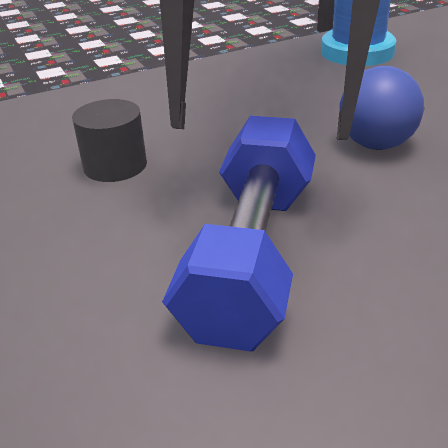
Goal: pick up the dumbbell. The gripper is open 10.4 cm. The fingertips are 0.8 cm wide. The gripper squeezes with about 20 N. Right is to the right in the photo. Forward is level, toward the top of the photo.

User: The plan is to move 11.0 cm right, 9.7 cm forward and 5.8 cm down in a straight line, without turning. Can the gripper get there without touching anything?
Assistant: No
